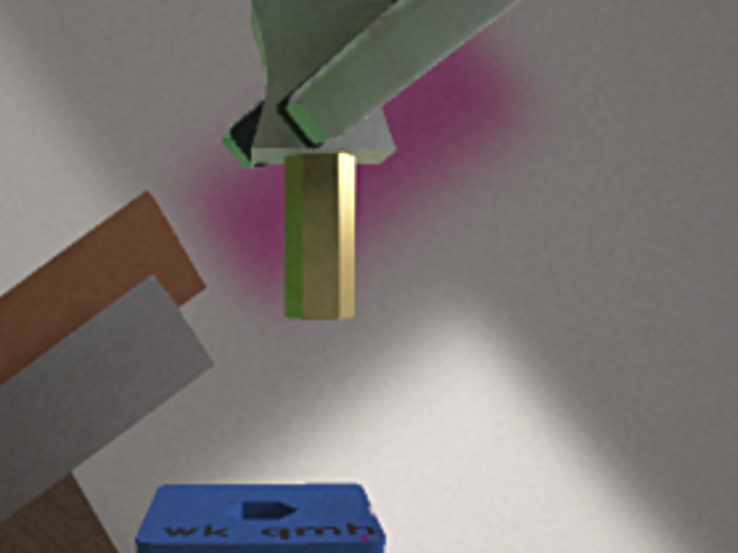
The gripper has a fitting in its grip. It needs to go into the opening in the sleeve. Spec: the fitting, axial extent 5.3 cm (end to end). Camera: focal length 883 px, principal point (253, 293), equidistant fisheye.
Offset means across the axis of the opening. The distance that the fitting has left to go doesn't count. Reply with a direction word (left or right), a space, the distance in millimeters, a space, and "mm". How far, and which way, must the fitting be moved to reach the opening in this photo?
left 5.1 mm

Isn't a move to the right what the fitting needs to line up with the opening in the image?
No
